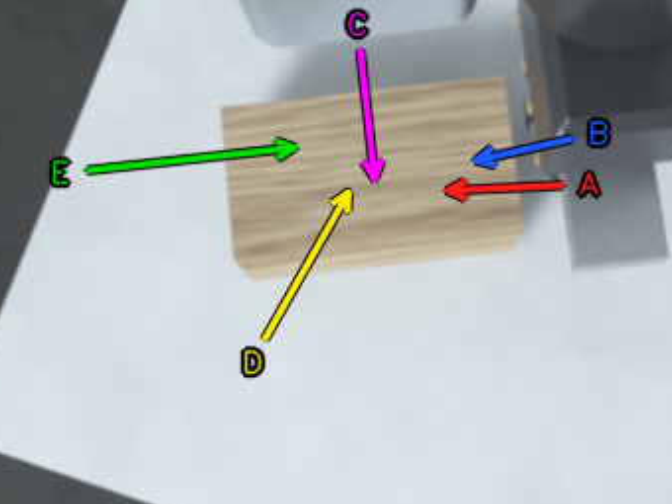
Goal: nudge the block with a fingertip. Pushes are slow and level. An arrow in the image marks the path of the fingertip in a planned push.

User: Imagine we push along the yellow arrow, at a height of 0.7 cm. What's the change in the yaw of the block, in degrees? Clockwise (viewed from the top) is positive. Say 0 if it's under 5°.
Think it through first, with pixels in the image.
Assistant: The push goes from (265, 338) to (348, 192).
In the image, it goes mostly up.
The center of mass is at (373, 182). Projected to the push's height, it's at (374, 190).
The push's line passes left of the center of mass.
Pushing up, left of the center of mass, turns it clockwise.
Answer: 34
